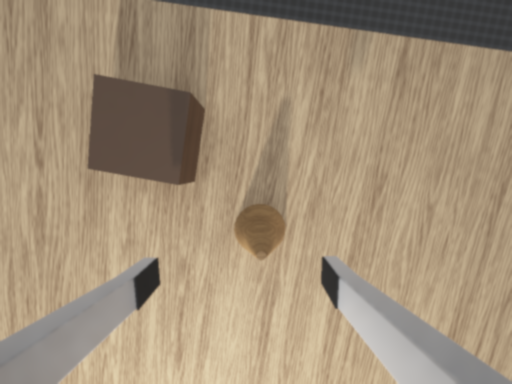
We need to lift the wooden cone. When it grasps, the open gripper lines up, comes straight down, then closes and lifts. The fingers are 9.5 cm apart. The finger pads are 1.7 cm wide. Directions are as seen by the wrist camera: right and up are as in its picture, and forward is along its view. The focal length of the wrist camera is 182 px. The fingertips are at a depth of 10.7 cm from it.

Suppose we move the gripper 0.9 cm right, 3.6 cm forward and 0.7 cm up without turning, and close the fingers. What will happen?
It's held firmly, and lifts cleanly.

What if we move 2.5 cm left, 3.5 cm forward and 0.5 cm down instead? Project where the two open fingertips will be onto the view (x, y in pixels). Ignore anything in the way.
(151, 257) and (272, 256)

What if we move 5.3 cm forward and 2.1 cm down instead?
(191, 268) and (299, 268)

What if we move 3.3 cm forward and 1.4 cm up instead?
(182, 234) and (305, 233)

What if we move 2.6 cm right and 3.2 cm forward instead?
(216, 252) and (340, 251)
